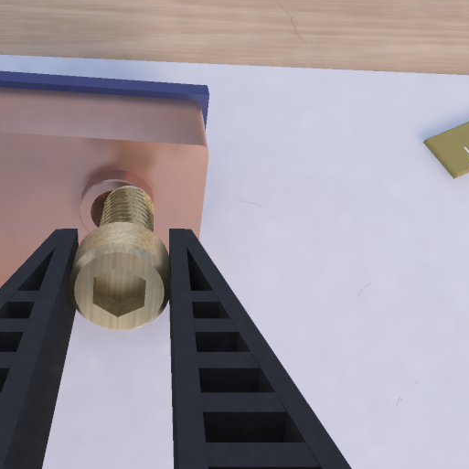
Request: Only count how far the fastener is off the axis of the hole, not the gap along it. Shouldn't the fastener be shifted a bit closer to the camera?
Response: No

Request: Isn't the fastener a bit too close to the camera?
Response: Yes

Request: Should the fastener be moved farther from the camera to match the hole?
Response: Yes

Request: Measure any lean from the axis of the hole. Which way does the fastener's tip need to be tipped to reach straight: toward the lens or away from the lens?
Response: Toward the lens, by 5.0°.

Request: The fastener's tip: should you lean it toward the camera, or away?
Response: toward

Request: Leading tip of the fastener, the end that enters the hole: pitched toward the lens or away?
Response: Away

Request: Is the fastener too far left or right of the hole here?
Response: right

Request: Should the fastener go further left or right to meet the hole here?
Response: left

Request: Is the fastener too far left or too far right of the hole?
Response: right
